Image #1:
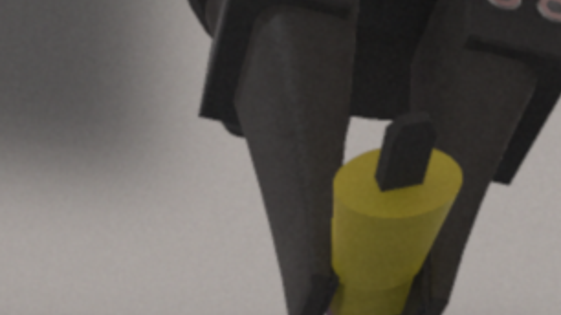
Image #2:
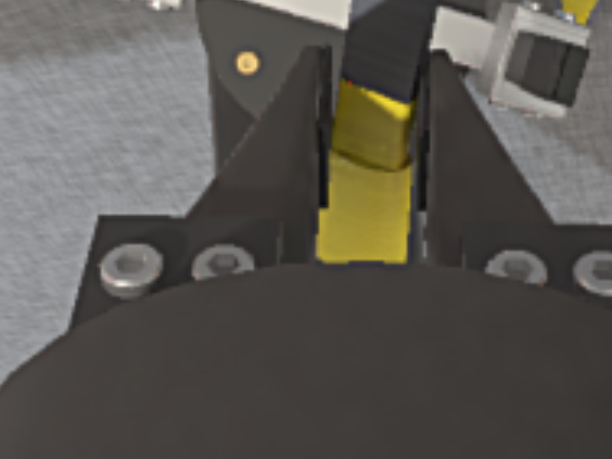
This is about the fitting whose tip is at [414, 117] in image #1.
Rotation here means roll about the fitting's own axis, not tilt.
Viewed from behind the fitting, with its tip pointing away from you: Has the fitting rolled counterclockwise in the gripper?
no

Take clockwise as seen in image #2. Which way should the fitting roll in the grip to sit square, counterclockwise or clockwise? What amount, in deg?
counterclockwise, 23°

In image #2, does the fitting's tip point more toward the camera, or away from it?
away
